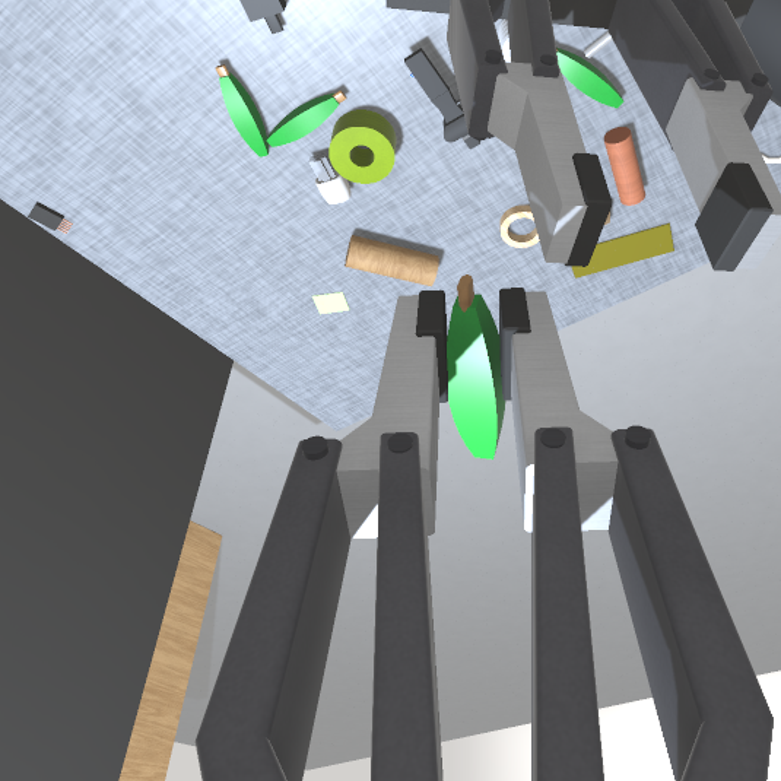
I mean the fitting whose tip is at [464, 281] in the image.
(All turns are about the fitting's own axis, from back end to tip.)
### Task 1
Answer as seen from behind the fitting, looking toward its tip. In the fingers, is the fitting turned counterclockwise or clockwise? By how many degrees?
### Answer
15° counterclockwise
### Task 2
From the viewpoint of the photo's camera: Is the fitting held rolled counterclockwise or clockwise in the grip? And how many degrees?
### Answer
15° clockwise
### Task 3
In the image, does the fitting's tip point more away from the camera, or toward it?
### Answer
Toward
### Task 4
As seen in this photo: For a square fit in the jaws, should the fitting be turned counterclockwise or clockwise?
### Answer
Counterclockwise
